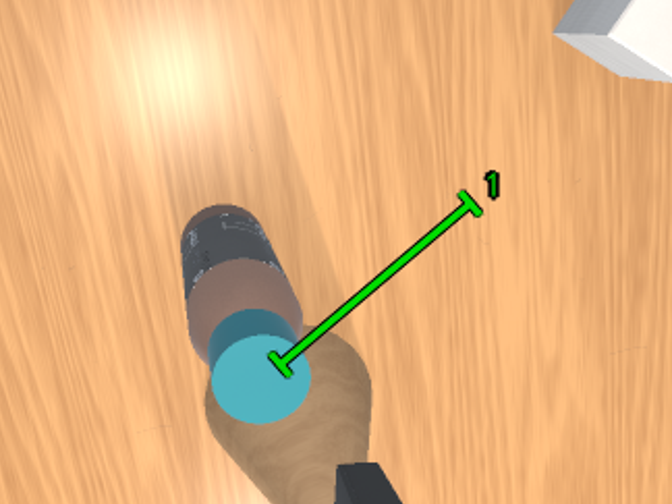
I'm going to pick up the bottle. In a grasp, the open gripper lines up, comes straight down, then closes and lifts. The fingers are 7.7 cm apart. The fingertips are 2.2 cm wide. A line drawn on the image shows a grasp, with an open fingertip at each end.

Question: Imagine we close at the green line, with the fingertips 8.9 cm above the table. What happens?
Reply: A finger hits the bottle on the way in.
